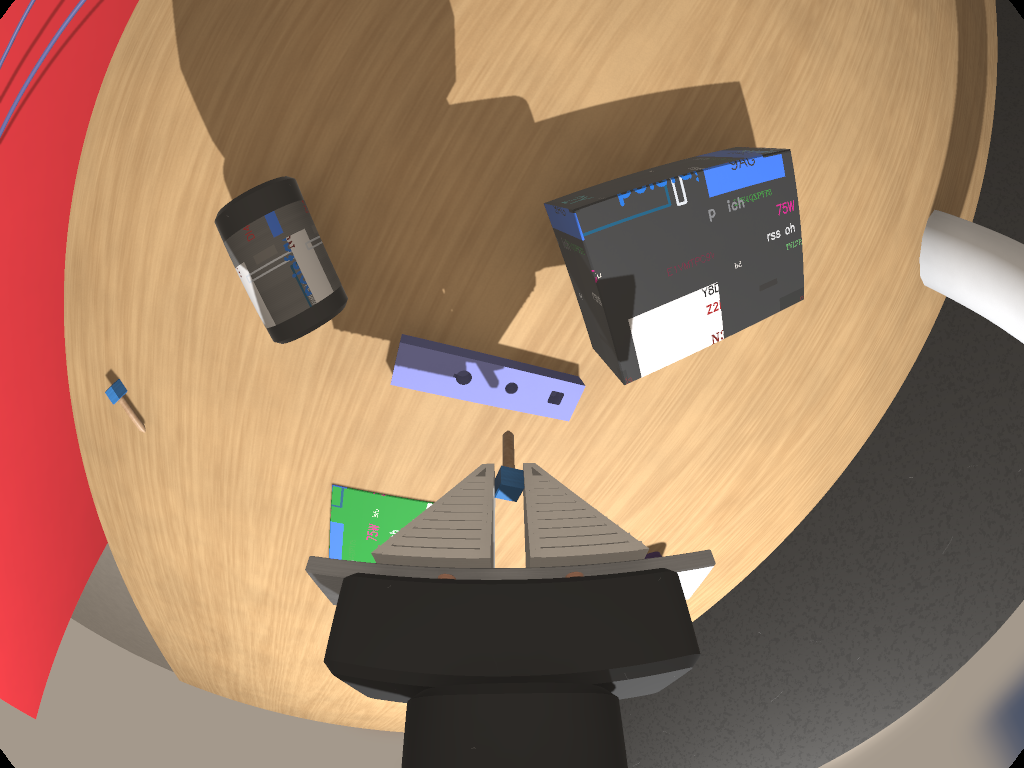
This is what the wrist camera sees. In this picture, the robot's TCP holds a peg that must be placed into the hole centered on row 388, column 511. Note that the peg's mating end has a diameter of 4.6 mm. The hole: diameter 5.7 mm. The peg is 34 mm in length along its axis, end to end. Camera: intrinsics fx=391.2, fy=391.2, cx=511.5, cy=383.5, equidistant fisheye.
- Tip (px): (508, 431)
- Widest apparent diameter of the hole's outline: 13 px
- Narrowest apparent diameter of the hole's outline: 11 px
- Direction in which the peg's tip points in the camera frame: [-0.02, -0.56, 0.83]
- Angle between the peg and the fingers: 0°
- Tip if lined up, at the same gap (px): (518, 408)
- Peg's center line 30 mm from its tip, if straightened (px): (522, 480)
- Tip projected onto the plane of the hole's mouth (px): (501, 409)

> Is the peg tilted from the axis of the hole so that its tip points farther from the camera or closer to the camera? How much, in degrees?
Closer, 2°

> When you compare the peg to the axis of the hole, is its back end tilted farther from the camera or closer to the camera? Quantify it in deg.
Farther, 2°

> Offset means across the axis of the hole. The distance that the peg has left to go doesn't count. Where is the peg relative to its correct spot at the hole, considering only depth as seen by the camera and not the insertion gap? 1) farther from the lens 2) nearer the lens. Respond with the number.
1

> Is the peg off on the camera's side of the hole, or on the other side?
the other side

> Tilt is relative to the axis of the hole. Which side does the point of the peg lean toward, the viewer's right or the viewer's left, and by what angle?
The viewer's right, 10°

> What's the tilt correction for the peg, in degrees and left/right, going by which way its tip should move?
10° left
